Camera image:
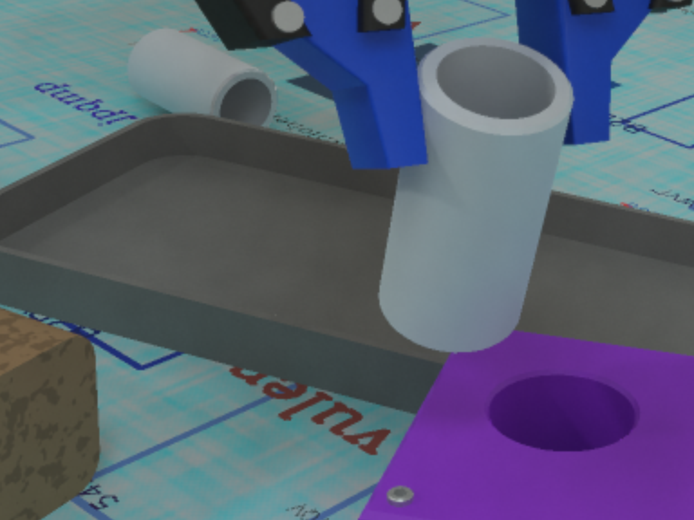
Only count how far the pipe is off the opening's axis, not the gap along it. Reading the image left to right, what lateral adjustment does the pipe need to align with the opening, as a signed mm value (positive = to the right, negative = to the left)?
+21 mm

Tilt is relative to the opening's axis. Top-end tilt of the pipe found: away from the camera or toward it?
The top end is tilted 17° toward the camera.

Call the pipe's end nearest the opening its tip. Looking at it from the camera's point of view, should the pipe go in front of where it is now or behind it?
behind

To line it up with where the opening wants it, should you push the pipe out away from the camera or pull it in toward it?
Push out

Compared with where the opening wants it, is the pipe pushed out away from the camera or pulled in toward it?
Pulled in

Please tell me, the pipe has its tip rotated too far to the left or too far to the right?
Too far to the left.
